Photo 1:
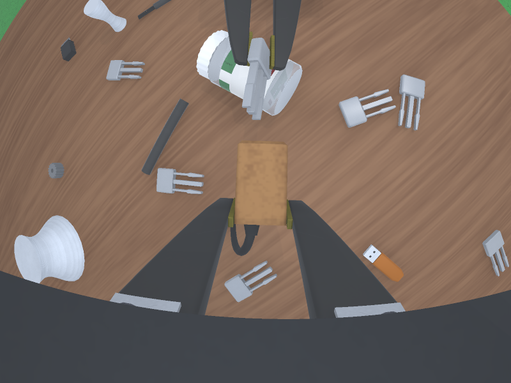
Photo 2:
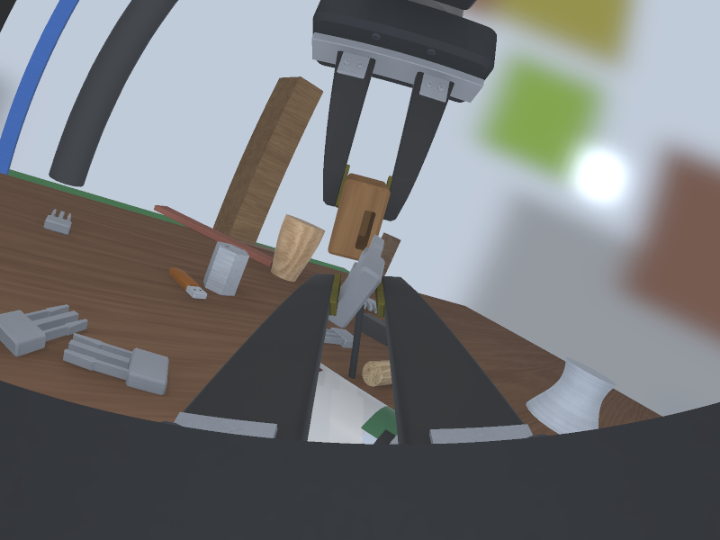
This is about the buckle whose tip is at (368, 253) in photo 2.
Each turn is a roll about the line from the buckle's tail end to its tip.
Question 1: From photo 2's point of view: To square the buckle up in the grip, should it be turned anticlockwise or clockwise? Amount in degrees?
anticlockwise, 31.8 deg
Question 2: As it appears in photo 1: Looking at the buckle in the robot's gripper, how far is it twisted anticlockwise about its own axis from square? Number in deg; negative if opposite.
31.8
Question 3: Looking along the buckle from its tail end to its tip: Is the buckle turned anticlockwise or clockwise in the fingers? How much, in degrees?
clockwise, 31.8 deg
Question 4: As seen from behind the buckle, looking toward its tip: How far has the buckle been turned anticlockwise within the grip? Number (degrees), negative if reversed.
-31.8
